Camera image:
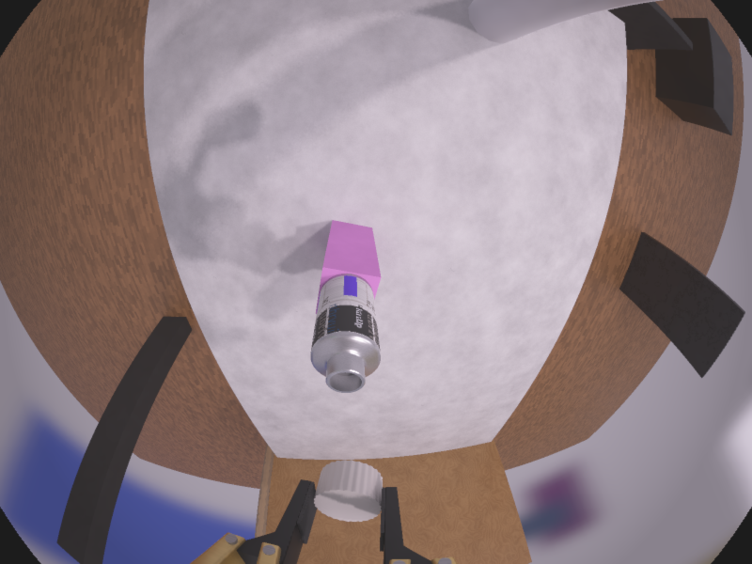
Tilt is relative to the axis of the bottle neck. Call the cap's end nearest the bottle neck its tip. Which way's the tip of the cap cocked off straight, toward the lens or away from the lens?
Away
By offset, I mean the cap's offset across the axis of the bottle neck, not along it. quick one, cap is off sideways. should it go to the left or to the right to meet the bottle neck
to the left
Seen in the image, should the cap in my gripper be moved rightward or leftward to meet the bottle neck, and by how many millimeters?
Leftward, 2.4 mm
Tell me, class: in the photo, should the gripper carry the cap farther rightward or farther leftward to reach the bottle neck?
It should carry it farther leftward.
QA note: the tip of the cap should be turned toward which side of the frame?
Left
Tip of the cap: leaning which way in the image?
Right
